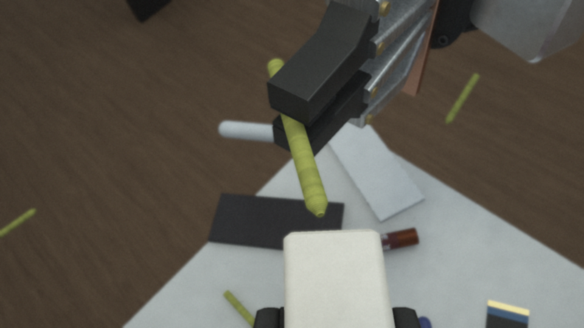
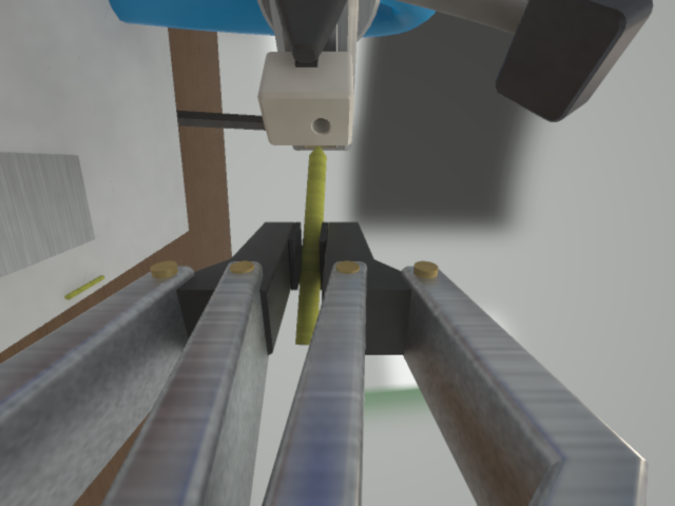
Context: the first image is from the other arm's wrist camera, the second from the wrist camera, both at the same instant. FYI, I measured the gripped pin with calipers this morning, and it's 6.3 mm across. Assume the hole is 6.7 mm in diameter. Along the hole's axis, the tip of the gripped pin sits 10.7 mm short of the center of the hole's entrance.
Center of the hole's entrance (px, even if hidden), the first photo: [324, 249]
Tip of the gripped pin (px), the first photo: [320, 215]
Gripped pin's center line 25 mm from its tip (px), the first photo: [300, 148]
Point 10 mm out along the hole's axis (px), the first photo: [322, 216]
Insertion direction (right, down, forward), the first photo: [0.02, 0.80, -0.61]
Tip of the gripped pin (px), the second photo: [318, 148]
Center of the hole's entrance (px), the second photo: [321, 126]
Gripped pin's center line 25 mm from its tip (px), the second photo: [314, 211]
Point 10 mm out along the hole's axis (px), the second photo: [320, 145]
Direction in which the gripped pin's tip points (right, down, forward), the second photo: [0.03, -0.95, 0.31]
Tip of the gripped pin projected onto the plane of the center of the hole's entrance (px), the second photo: [319, 127]
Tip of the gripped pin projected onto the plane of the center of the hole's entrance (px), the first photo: [323, 251]
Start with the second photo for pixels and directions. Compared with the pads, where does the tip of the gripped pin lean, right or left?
Right
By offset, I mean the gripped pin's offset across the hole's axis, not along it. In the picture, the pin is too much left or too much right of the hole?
Too much left
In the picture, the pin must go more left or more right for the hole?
More right
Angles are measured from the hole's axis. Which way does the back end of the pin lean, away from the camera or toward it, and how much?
Away from the camera, 11 degrees.
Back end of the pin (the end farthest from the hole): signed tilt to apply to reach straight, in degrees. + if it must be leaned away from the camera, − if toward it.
-11°
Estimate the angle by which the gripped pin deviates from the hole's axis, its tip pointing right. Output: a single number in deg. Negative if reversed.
1
